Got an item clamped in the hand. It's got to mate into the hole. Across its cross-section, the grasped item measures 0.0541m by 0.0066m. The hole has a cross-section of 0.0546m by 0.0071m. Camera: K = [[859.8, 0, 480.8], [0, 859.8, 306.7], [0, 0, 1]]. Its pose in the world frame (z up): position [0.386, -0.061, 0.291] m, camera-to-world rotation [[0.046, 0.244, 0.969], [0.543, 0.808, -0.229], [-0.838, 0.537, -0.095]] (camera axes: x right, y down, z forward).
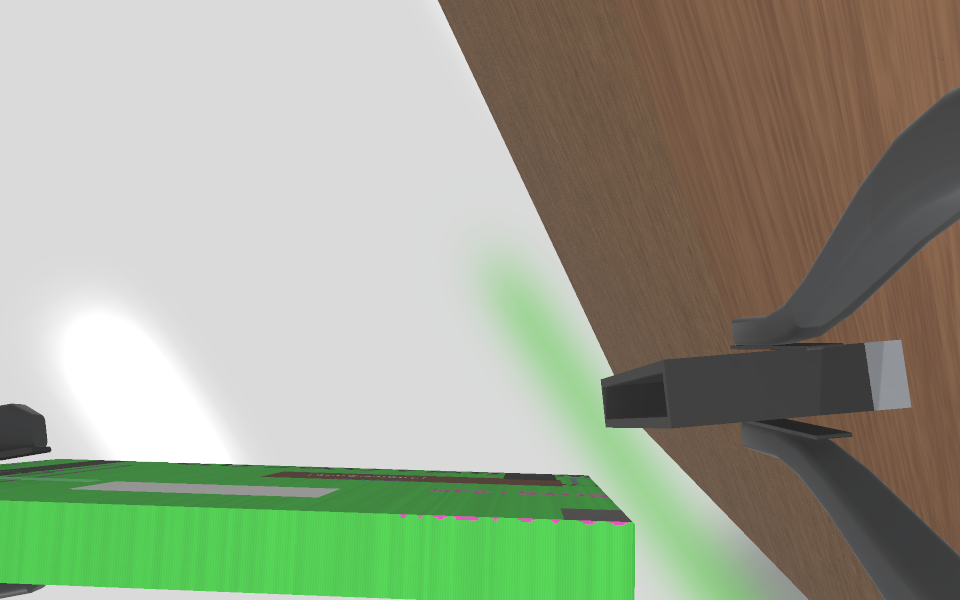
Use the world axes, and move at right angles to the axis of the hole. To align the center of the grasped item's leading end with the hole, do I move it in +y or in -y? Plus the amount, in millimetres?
-y, 21.1 mm

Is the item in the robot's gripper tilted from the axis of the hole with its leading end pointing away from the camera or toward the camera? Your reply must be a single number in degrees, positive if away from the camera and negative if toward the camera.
-5

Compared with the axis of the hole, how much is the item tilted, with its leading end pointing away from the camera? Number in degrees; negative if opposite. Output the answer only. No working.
-5

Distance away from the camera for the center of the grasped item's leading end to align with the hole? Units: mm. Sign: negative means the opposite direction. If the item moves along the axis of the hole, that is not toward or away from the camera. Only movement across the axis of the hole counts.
65.2

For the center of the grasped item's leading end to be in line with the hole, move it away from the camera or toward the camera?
Away

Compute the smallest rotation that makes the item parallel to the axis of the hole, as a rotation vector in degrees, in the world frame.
[-7, -4, -2]

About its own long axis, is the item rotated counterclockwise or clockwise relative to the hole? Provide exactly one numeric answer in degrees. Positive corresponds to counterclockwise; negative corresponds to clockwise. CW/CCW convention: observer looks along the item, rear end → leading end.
-1

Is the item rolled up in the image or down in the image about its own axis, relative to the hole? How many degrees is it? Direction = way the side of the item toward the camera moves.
Down, 1°

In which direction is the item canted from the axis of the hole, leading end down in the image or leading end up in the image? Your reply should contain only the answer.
Down

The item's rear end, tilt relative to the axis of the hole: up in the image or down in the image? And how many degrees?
Up, 7°

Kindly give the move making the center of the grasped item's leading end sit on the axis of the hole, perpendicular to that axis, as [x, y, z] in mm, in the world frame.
[63.6, -21.1, -6.2]

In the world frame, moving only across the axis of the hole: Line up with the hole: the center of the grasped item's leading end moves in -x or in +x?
+x
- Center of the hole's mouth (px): [629, 399]
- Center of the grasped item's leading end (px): [605, 522]
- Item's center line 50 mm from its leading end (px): [163, 507]
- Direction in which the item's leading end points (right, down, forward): [1.00, 0.02, -0.06]

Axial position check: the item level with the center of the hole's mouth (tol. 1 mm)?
No
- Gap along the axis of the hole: 17.8 mm
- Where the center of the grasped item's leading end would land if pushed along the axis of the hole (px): [763, 508]
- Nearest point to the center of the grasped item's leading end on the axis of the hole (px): [536, 407]
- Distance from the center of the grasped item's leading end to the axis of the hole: 67.3 mm
